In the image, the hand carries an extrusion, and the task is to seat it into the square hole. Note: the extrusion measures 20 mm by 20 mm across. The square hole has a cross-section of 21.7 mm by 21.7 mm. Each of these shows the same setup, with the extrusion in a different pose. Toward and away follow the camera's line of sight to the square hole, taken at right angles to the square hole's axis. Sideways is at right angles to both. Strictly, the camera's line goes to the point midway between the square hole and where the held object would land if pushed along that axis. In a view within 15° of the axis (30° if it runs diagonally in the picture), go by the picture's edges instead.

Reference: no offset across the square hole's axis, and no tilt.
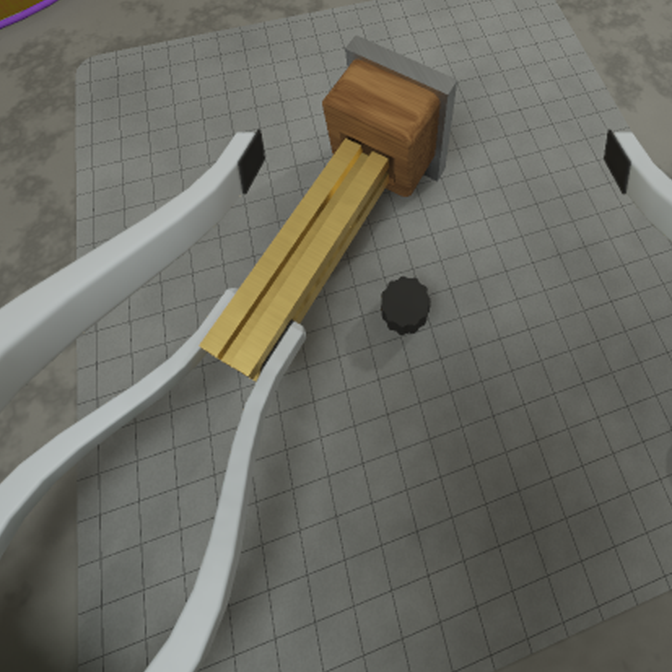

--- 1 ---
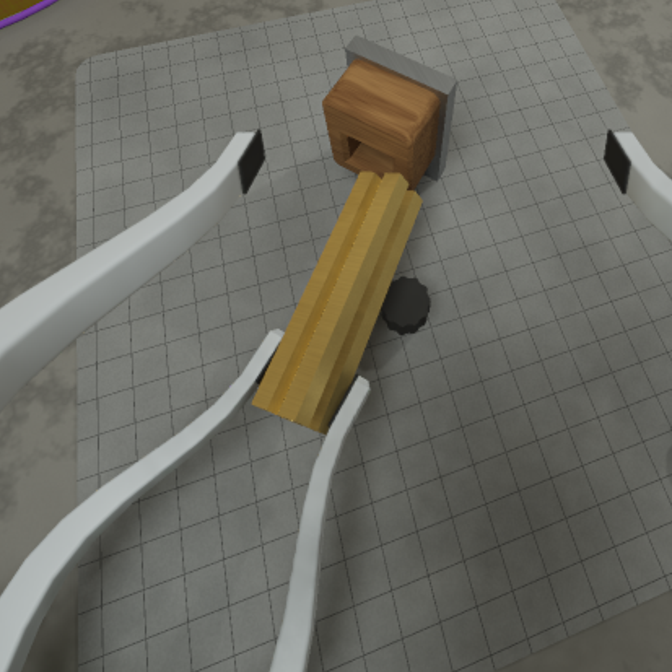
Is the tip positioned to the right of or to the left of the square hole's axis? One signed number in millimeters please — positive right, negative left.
14
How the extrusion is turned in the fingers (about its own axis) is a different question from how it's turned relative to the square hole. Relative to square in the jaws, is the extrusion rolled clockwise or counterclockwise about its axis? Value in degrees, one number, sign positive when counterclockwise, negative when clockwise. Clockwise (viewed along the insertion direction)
29.6
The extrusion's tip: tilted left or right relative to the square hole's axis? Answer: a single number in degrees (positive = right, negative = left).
-7.9
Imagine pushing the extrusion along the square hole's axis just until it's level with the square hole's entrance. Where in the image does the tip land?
(398, 175)
